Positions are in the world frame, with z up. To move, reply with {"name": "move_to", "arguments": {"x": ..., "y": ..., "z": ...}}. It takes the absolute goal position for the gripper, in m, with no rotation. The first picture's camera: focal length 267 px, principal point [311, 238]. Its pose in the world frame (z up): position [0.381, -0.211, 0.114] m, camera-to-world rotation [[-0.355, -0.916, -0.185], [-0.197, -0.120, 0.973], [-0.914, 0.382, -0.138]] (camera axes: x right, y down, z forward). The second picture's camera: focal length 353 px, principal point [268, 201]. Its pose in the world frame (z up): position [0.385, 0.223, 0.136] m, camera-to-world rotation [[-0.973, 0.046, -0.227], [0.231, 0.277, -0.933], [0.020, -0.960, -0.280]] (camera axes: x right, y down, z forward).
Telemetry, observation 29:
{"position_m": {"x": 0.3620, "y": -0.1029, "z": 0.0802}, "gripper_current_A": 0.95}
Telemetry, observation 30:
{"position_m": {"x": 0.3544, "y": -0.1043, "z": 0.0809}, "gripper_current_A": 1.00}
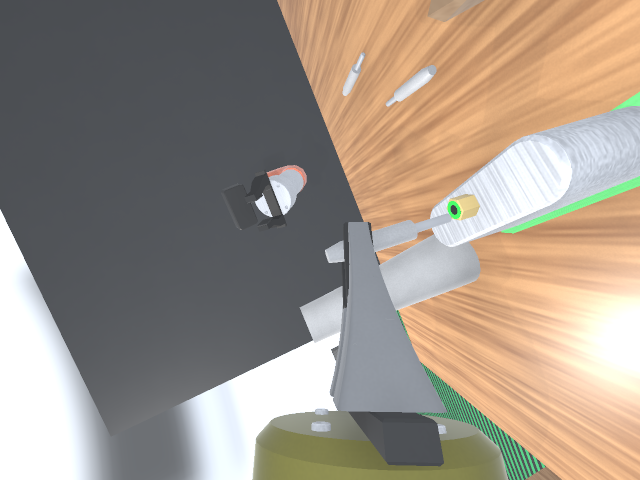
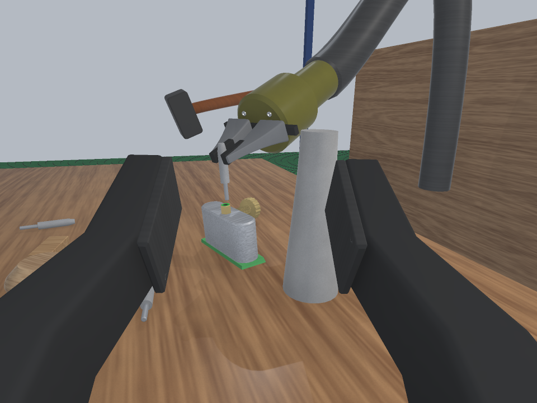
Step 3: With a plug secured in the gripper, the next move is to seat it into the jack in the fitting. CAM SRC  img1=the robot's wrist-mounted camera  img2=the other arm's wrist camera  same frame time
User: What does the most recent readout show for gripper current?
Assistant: 1.00 A
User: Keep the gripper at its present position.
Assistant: {"name": "move_to", "arguments": {"x": 0.3544, "y": -0.1043, "z": 0.0809}}
